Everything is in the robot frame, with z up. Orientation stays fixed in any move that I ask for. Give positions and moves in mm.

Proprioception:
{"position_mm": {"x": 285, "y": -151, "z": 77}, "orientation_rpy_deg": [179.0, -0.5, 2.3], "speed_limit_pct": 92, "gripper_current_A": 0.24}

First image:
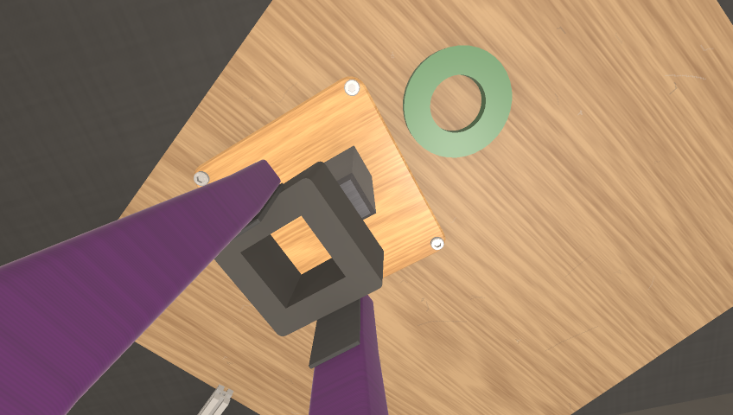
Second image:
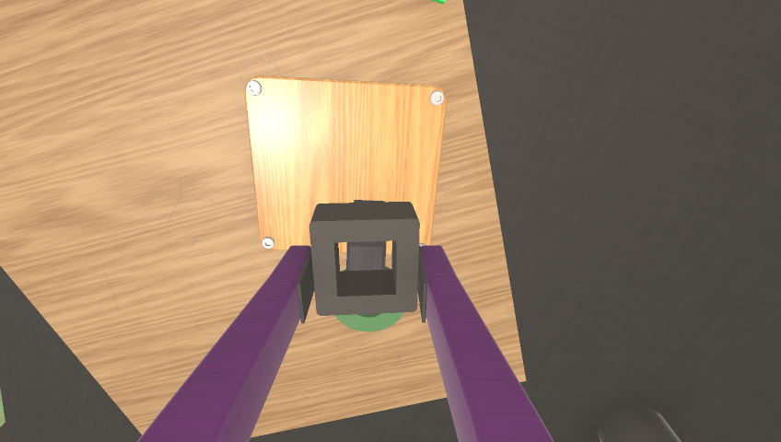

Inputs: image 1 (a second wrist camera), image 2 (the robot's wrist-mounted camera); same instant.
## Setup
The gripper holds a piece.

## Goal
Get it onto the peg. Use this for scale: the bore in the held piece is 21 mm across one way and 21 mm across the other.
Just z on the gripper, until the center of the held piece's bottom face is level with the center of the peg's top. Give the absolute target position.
{"x": 285, "y": -151, "z": 67}
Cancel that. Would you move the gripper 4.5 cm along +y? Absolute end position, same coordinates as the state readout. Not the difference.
{"x": 285, "y": -106, "z": 77}
